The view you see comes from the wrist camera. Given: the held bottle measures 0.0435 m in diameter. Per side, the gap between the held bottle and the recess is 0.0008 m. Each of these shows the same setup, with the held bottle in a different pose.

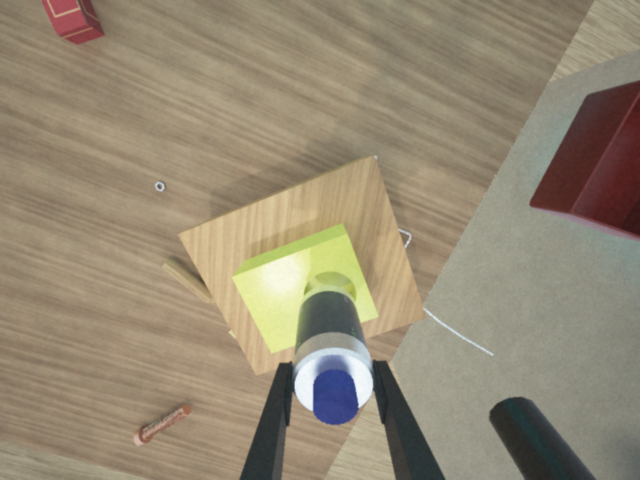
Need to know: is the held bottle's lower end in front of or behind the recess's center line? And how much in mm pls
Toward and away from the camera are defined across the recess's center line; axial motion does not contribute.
In front, 0.7 mm
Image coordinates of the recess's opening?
[330, 296]
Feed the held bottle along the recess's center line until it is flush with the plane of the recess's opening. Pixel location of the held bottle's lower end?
[326, 295]
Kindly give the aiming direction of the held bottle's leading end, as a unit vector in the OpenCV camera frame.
[-0.02, -0.30, 0.95]
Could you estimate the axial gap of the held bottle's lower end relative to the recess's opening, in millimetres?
22.7 mm

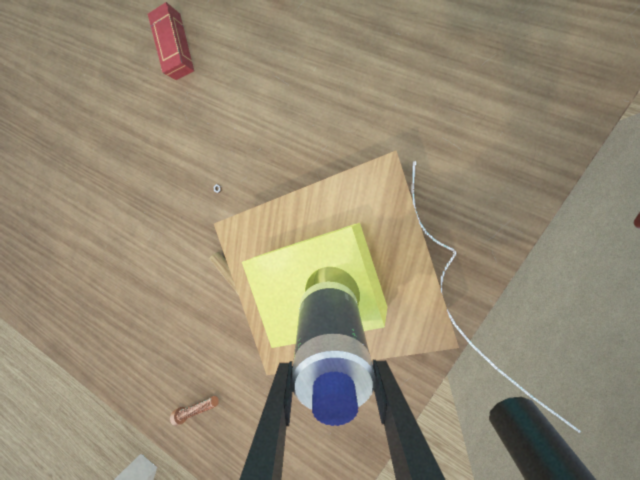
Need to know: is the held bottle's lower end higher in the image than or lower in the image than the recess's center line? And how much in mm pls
Lower, 5.3 mm
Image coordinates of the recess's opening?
[331, 294]
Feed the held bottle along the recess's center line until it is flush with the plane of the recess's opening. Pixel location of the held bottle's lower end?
[331, 300]
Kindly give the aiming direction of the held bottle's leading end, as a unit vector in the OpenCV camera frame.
[-0.01, -0.36, 0.93]
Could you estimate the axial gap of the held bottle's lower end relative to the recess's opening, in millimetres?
9.9 mm

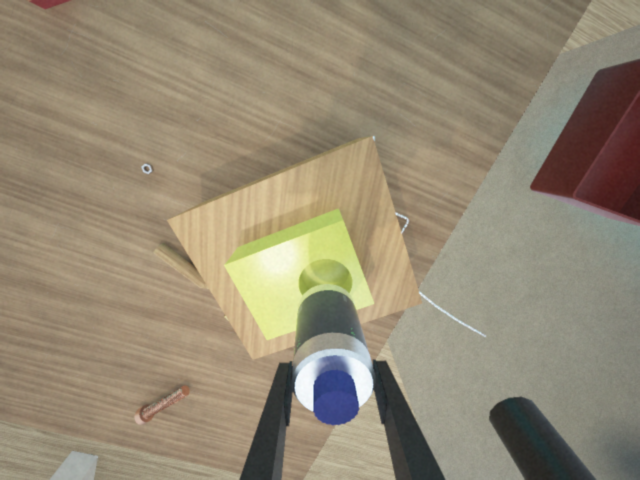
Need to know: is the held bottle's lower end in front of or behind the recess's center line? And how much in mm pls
Behind, 8.5 mm
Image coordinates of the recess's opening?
[325, 283]
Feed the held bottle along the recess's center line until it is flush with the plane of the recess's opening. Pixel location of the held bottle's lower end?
[325, 292]
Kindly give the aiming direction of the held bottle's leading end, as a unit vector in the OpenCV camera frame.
[-0.03, -0.32, 0.95]
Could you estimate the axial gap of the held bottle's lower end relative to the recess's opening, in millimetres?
22.5 mm

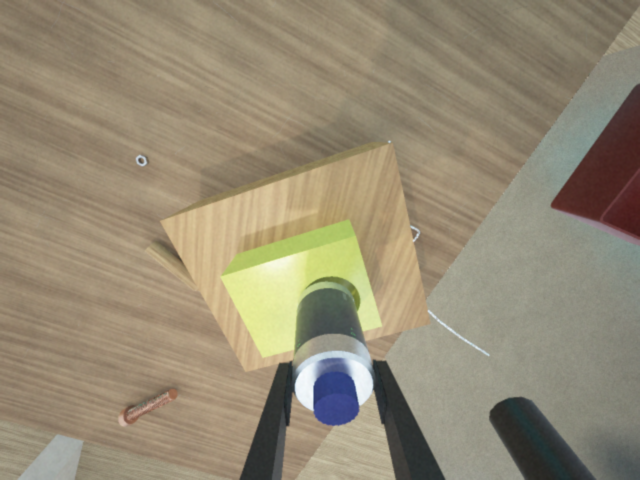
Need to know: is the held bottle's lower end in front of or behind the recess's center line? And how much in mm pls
Behind, 1.8 mm
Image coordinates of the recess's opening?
[330, 302]
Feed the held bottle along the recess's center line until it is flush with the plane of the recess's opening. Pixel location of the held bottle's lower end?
[325, 304]
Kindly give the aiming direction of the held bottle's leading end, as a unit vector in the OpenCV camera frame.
[-0.04, -0.36, 0.93]
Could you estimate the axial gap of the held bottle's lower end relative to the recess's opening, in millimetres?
0.8 mm

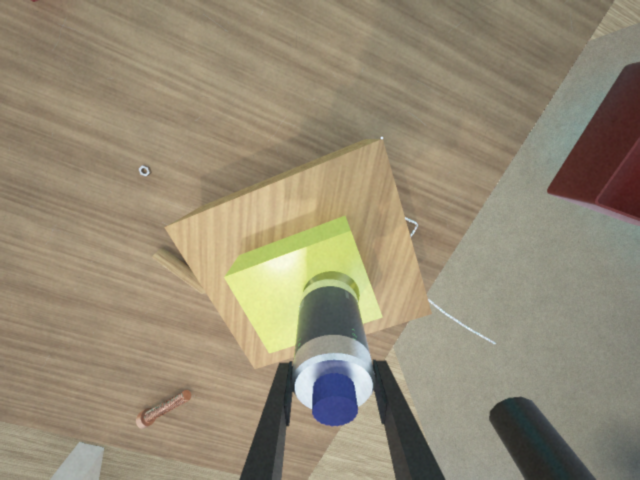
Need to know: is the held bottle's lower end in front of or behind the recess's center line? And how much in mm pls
In front, 0.6 mm
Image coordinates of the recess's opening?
[331, 296]
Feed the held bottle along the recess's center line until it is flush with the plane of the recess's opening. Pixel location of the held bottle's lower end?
[328, 296]
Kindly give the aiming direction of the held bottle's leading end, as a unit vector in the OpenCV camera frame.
[-0.01, -0.40, 0.92]
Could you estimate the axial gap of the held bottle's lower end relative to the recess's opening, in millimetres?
8.5 mm

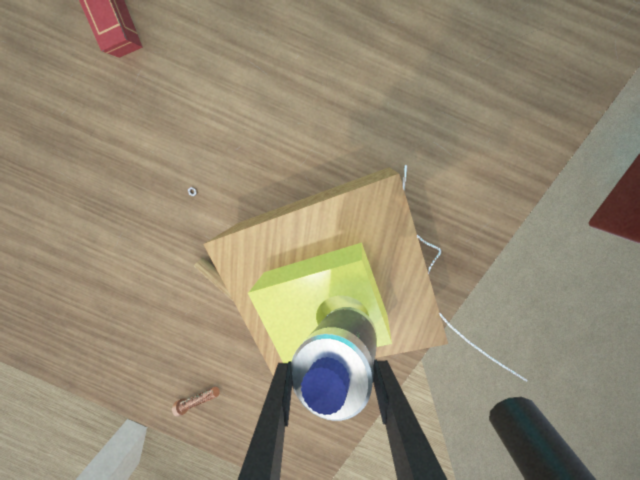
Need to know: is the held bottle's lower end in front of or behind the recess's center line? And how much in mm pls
In front, 0.3 mm
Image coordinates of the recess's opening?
[342, 319]
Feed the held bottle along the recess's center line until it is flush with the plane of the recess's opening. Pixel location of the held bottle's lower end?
[349, 319]
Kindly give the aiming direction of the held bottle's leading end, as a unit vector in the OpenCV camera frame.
[0.25, 0.03, 0.97]
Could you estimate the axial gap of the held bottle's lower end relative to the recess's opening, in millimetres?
18.9 mm

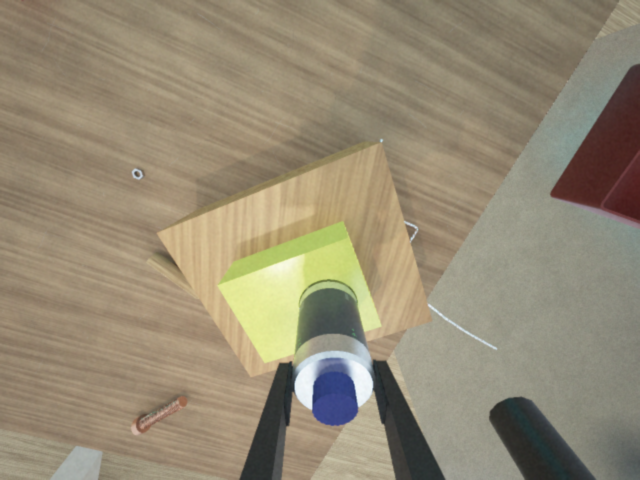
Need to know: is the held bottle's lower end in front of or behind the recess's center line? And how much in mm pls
0.0 mm
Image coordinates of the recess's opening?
[328, 305]
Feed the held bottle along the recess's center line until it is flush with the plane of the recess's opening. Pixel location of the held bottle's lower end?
[328, 305]
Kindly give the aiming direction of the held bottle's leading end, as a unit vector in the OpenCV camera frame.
[-0.01, -0.36, 0.93]
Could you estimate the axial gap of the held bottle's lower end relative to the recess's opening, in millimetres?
0.2 mm

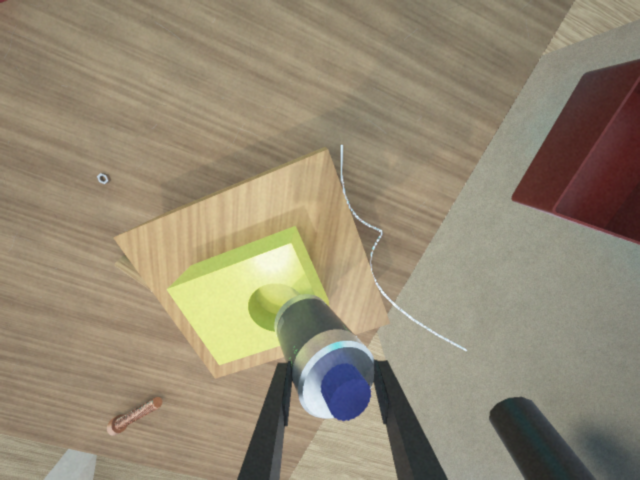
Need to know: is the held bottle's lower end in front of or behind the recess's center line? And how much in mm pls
Behind, 1.9 mm
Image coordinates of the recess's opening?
[277, 308]
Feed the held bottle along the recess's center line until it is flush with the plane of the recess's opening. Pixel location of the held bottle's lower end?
[303, 314]
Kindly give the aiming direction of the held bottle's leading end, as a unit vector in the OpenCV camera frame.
[-0.34, -0.17, 0.93]
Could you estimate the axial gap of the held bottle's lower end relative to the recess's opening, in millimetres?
7.5 mm
